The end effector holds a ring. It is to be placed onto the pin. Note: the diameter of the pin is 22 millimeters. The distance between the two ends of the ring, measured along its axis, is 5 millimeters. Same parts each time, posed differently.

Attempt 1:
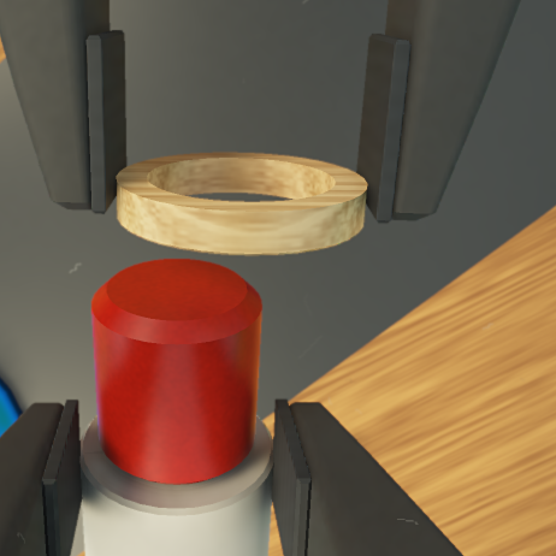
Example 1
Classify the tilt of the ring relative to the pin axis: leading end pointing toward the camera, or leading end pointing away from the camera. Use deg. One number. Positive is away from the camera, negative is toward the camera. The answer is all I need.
-4
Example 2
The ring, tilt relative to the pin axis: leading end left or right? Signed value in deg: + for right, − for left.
0
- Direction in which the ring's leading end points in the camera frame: [-0.01, 0.94, 0.34]

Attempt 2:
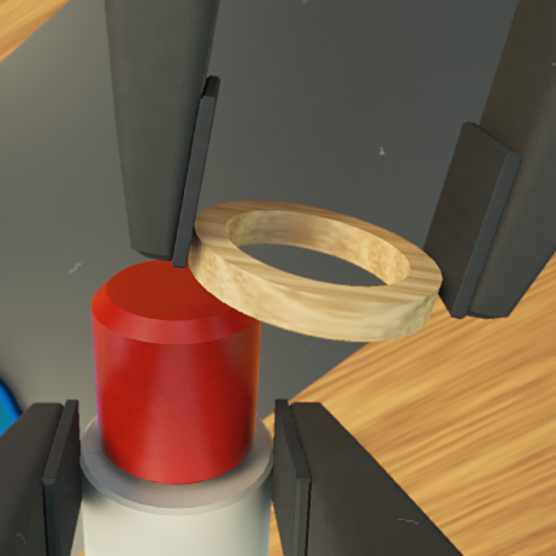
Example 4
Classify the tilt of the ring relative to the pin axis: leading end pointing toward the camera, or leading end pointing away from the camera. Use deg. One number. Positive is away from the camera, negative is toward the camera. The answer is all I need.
-2
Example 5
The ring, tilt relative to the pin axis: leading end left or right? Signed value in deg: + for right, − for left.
-9
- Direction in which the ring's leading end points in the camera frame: [-0.16, 0.91, 0.38]

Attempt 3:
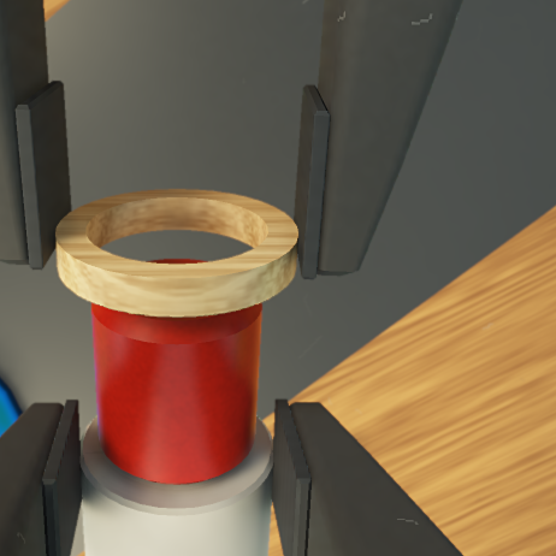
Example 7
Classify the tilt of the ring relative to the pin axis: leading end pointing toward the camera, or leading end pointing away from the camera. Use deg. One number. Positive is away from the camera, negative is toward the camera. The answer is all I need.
0
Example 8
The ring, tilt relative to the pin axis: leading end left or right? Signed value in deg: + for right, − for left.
0
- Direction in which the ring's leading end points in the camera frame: [0.00, 0.92, 0.40]
